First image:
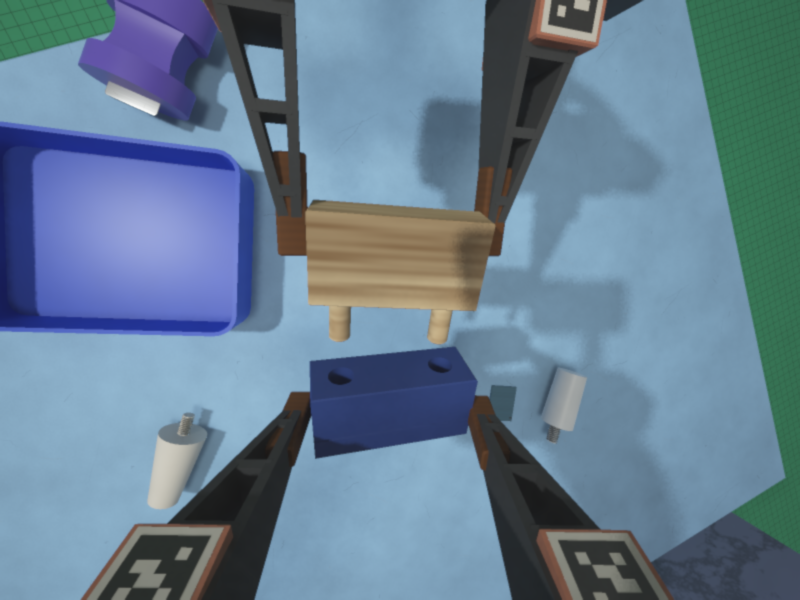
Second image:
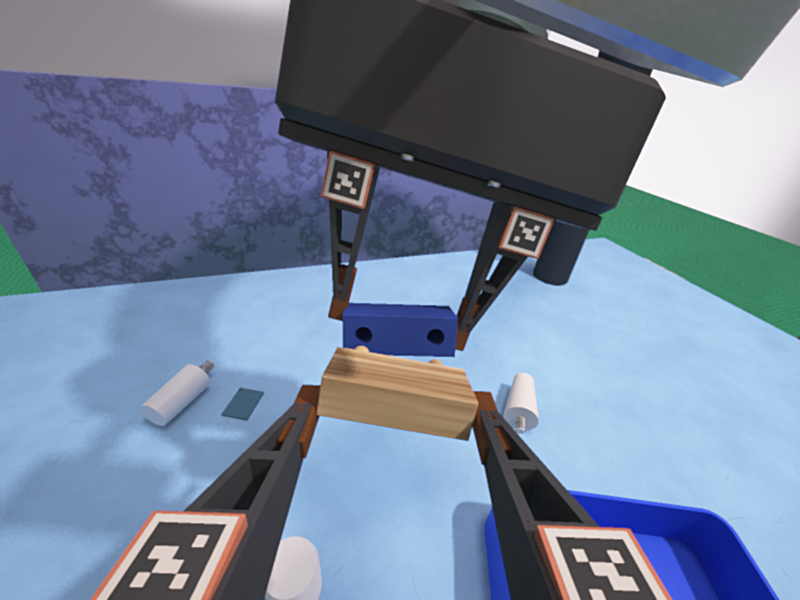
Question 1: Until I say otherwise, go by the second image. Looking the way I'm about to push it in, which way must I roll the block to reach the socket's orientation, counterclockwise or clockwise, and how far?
Counterclockwise, 8°.

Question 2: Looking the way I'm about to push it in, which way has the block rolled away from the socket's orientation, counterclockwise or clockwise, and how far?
Clockwise, 8°.

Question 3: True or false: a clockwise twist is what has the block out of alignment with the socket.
True

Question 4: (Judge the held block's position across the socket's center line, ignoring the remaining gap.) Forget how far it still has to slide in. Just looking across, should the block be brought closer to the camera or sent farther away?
closer

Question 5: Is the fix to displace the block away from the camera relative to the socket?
No

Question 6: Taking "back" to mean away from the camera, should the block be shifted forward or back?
forward

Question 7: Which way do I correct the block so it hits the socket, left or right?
right

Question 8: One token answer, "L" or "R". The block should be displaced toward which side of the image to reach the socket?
R

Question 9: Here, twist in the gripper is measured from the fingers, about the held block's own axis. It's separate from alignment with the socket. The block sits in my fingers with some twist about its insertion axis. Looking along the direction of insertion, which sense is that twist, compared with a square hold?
Clockwise

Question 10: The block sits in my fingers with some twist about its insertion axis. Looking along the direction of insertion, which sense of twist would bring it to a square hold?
Counterclockwise

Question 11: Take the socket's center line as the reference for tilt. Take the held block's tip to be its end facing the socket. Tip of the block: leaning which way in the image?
Right
